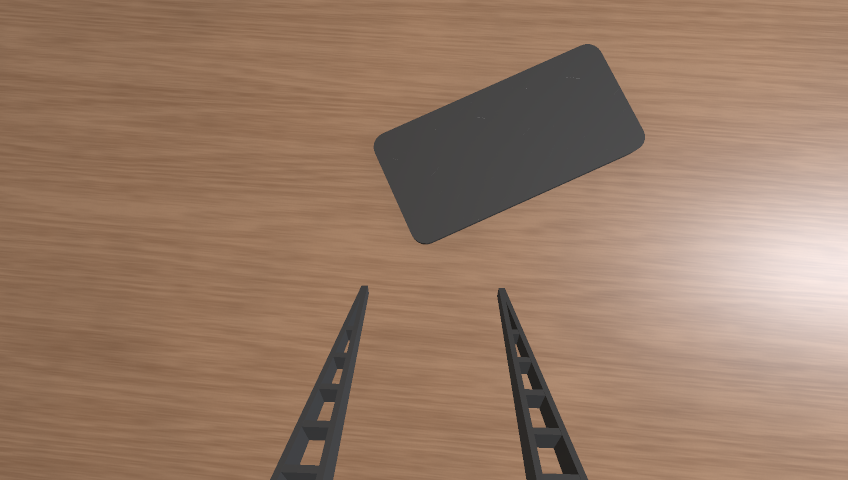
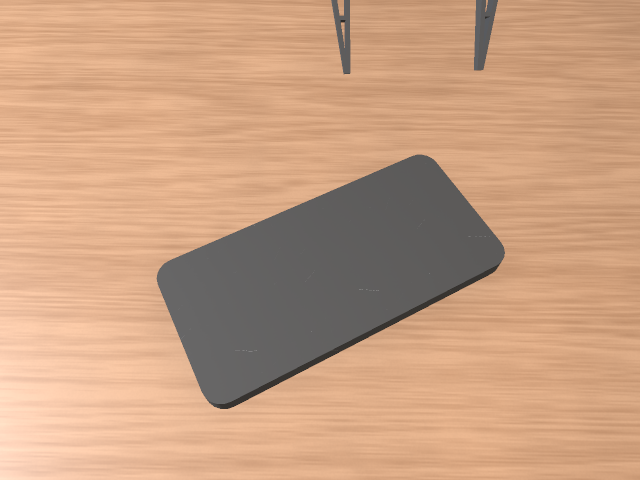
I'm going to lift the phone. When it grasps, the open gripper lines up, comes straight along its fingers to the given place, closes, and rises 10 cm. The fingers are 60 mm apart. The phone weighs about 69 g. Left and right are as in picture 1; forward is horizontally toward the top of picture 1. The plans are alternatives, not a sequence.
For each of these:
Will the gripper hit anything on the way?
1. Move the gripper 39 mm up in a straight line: No.
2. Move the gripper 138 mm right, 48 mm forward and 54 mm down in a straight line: Yes.
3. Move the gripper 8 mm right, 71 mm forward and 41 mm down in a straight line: Yes.
